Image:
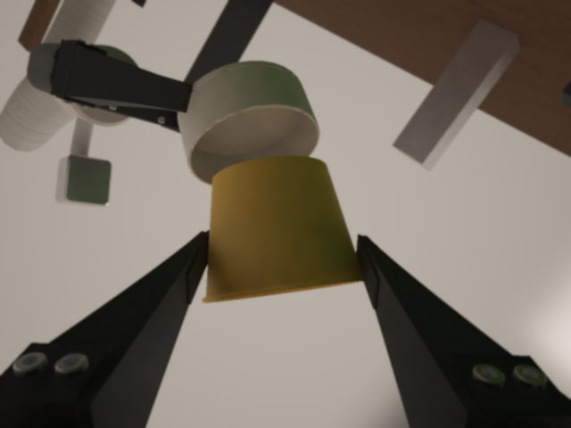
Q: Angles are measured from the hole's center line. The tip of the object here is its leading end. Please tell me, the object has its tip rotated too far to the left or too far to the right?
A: Too far to the right.

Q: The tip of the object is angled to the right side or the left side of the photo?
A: It is angled to the right side.

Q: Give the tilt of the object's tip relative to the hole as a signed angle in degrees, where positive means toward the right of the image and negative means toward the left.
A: +9.8°

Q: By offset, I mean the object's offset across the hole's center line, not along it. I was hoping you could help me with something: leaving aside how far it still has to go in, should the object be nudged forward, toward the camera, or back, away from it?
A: forward

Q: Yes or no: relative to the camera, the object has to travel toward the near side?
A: Yes

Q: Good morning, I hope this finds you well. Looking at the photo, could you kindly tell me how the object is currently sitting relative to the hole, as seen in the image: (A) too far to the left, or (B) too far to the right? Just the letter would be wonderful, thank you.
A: B

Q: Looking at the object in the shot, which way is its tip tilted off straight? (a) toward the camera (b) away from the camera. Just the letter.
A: a

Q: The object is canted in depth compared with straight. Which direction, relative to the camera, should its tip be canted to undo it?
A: Away from the camera
